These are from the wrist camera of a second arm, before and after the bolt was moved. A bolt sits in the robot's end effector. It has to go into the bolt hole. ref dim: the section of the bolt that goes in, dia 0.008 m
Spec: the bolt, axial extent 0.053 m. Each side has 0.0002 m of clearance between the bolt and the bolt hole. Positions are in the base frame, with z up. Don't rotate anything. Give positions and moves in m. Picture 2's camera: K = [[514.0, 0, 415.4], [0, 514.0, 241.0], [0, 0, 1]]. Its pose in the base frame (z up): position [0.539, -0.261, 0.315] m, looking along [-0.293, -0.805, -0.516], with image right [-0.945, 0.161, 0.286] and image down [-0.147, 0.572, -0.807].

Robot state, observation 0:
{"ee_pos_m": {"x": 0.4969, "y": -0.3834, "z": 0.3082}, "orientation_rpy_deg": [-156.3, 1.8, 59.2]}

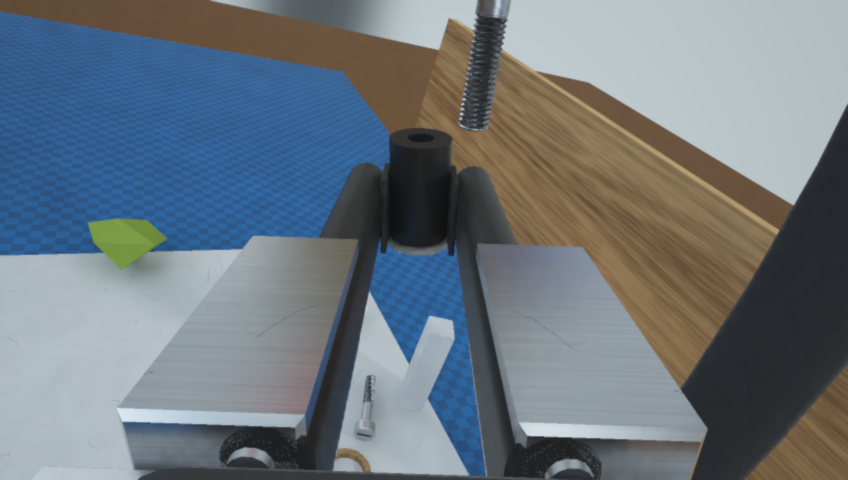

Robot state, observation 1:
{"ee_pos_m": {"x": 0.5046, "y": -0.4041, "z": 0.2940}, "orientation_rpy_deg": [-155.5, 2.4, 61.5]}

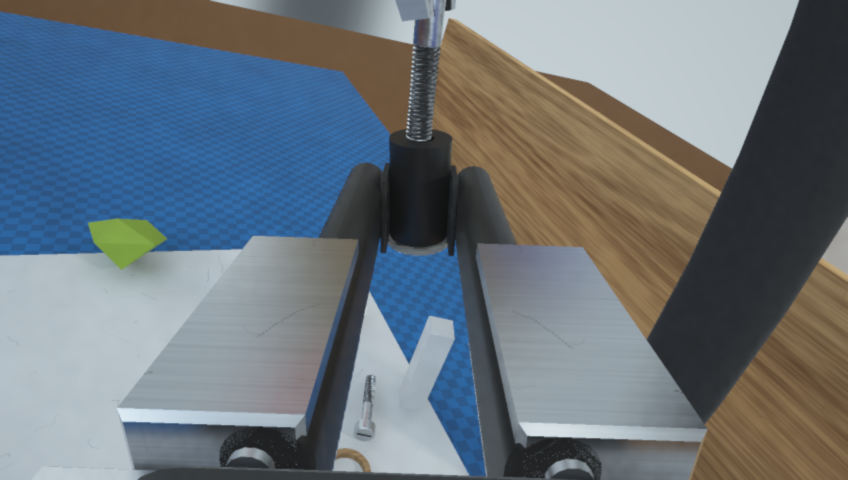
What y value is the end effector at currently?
-0.4041
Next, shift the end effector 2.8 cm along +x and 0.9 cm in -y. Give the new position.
{"x": 0.5326, "y": -0.4131, "z": 0.2940}
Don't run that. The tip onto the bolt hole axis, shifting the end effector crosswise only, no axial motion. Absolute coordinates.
{"x": 0.5037, "y": -0.4050, "z": 0.2942}
